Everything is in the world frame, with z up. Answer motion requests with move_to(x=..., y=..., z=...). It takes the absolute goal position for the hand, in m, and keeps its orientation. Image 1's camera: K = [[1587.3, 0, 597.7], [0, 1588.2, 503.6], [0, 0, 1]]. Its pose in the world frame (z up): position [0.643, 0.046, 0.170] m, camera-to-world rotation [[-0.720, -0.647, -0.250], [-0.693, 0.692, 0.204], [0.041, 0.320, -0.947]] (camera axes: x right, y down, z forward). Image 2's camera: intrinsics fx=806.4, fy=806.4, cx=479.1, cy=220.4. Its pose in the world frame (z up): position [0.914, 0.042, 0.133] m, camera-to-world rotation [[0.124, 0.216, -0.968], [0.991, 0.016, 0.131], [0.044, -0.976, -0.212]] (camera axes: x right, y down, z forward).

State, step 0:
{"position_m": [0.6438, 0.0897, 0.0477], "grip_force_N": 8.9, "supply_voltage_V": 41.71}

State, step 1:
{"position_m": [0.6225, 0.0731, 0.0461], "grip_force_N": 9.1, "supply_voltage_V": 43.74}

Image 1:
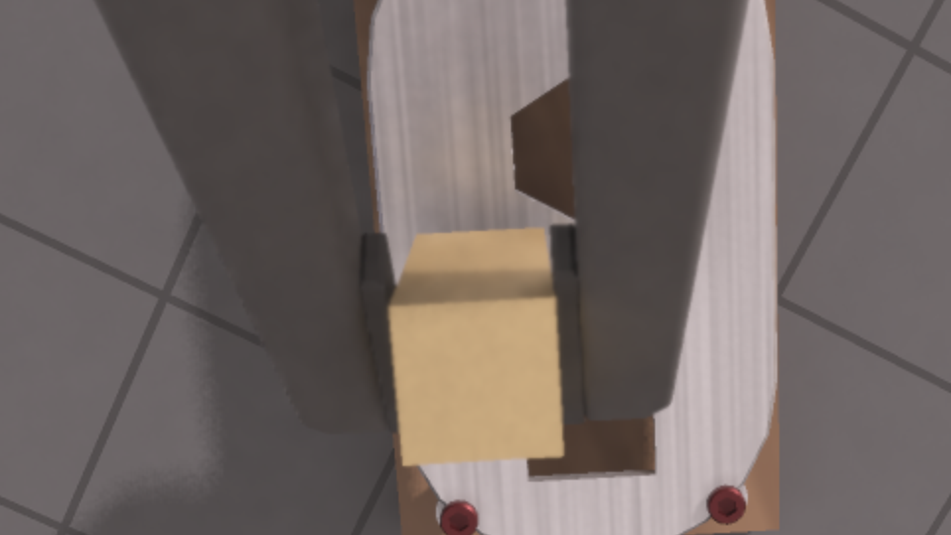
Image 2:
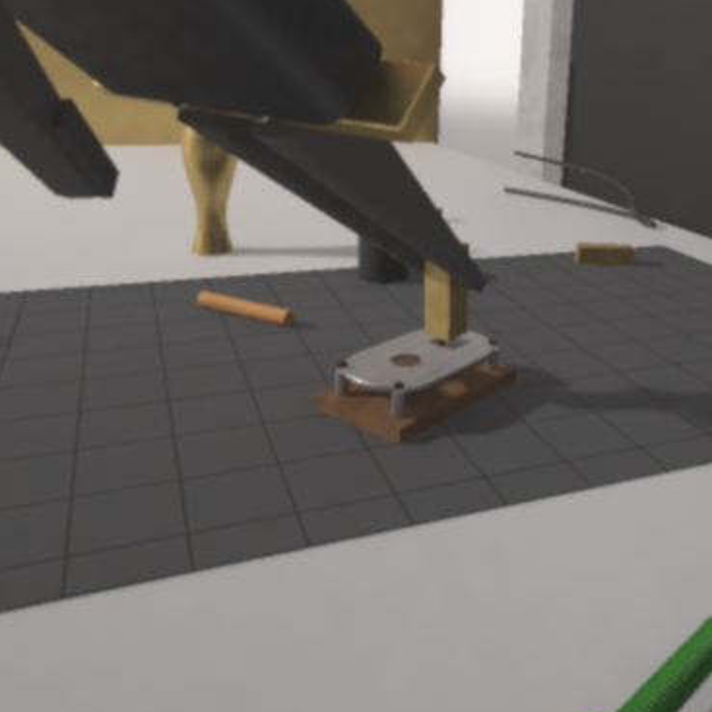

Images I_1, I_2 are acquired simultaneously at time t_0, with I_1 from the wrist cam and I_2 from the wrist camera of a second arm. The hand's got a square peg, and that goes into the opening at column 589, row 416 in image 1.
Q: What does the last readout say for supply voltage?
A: 43.74 V
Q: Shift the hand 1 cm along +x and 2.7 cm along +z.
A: move_to(x=0.6325, y=0.0731, z=0.0731)
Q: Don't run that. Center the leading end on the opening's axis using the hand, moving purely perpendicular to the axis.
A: move_to(x=0.6053, y=0.0766, z=0.0461)
